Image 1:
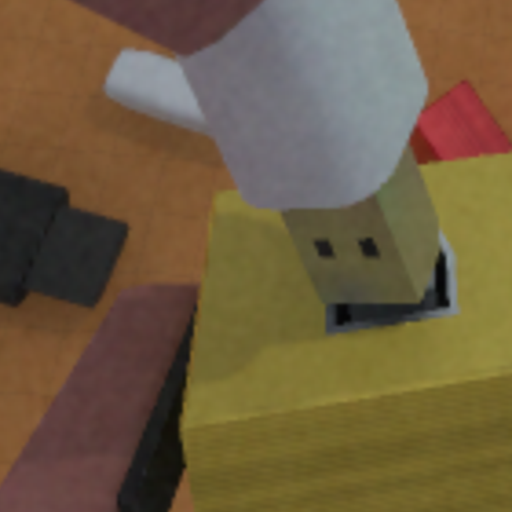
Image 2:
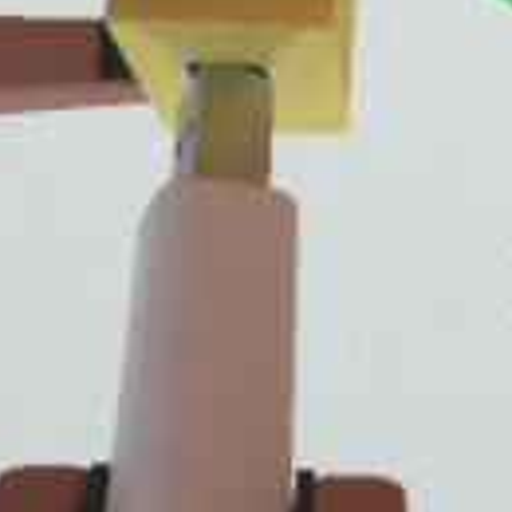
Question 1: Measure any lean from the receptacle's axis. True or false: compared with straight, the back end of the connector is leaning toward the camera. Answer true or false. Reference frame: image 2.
true
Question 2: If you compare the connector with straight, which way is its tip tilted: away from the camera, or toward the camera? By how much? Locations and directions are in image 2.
Away from the camera, 15 degrees
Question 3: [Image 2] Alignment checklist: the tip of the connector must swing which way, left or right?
right
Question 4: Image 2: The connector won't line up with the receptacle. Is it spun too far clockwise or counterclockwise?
It's spun 22° too far clockwise.
